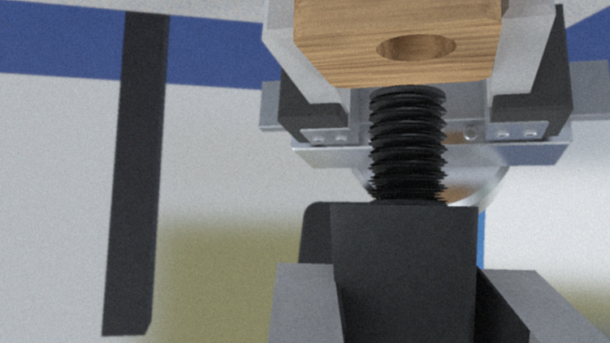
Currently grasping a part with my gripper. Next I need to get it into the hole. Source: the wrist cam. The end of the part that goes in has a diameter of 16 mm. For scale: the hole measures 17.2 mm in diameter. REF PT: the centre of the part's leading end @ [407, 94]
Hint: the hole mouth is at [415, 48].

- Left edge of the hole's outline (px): [375, 50]
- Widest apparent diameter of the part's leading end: 72 px
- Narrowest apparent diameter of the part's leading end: 18 px
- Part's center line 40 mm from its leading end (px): [407, 296]
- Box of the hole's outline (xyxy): [375, 34, 456, 61]
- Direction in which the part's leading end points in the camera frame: [0.03, -0.98, 0.17]
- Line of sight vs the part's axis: 75°
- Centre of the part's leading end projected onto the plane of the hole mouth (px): [406, 41]
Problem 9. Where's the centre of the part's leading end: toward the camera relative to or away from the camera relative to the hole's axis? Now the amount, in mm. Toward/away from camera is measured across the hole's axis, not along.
Toward, 5.1 mm
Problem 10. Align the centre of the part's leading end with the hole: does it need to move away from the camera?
Yes
